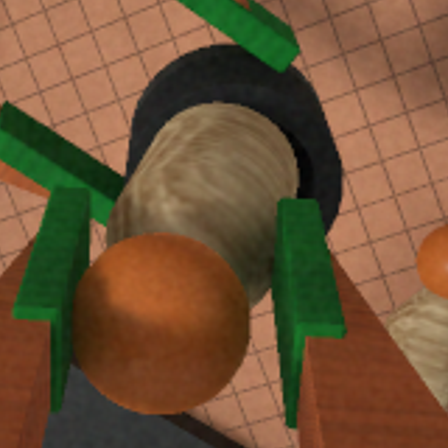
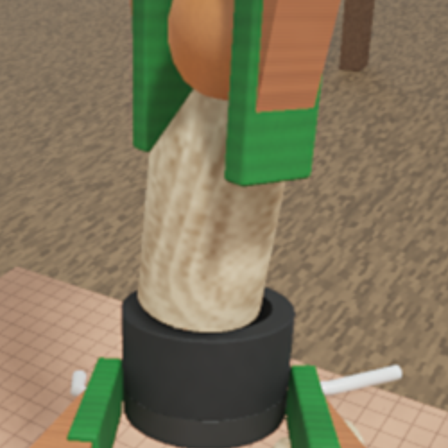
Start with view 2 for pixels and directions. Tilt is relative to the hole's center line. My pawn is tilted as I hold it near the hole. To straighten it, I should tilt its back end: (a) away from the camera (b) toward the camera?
a
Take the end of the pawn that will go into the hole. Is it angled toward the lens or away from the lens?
Away from the lens
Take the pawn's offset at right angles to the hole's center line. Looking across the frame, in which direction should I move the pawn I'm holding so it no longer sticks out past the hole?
To the right.
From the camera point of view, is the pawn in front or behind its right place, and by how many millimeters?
In front, 3.7 mm
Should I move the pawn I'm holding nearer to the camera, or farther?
I should move it farther.
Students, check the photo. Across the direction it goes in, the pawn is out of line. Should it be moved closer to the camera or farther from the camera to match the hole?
Farther
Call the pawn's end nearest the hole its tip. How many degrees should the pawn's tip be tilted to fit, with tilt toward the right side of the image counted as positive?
6°
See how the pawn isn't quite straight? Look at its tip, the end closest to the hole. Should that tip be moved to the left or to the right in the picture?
Right
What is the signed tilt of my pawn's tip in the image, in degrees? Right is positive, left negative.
-6°
